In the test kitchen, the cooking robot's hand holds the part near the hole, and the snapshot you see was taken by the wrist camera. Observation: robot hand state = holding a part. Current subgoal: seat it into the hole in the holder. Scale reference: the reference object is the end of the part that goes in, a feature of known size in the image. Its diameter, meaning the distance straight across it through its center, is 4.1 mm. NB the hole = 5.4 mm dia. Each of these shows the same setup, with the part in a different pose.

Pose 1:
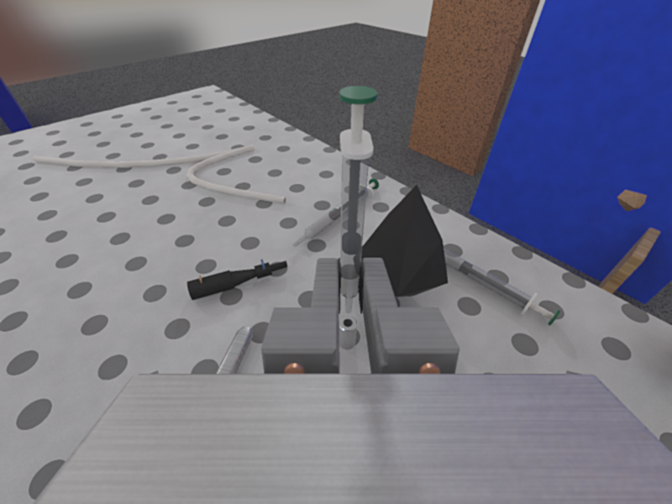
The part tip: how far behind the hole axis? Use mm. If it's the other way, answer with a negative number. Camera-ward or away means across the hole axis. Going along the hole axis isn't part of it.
0.0

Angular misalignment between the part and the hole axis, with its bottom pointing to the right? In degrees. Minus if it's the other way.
0

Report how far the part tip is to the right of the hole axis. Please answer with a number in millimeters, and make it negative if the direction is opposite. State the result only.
0.0

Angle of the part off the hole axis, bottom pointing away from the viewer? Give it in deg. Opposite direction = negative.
0

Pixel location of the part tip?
(348, 311)

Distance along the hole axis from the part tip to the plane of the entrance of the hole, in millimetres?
11.1 mm

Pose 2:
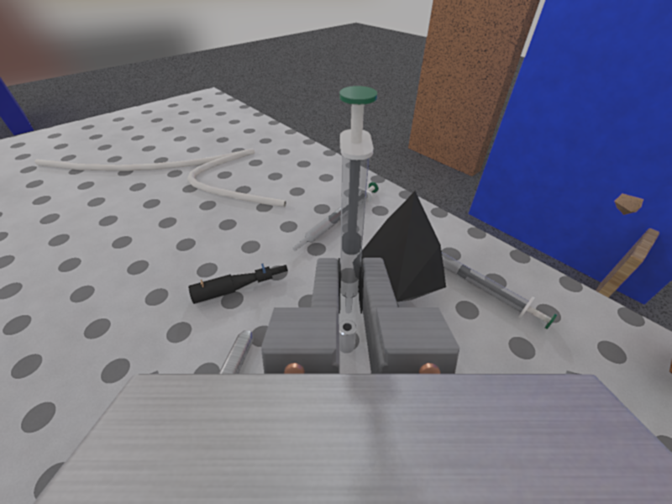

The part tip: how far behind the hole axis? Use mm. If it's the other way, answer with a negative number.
0.2

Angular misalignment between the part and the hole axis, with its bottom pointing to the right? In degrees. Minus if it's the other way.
0

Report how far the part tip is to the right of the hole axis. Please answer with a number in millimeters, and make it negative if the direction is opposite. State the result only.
0.2

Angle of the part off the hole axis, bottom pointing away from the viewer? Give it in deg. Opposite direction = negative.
0

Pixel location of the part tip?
(348, 311)

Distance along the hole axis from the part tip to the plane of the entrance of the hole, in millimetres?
15.0 mm

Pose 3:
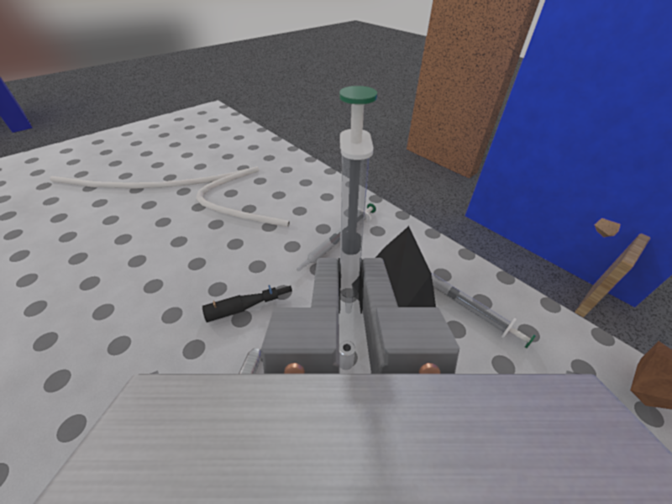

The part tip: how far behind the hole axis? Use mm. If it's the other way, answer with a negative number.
-2.1

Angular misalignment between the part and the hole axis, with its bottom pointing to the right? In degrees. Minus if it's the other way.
1

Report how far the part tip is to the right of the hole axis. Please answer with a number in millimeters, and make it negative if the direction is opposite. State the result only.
-0.6

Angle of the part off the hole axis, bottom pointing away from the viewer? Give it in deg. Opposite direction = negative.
-1

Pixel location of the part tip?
(348, 311)

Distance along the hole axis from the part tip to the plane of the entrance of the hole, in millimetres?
42.5 mm

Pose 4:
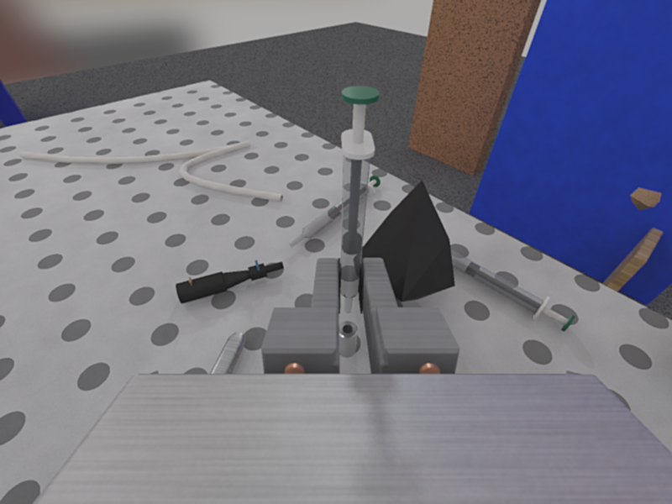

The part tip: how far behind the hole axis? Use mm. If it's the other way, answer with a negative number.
9.6

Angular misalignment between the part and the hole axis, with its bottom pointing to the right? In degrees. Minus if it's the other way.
0

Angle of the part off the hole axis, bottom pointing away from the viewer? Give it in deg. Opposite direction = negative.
0

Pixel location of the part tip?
(348, 311)

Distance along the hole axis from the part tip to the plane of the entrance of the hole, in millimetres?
2.1 mm
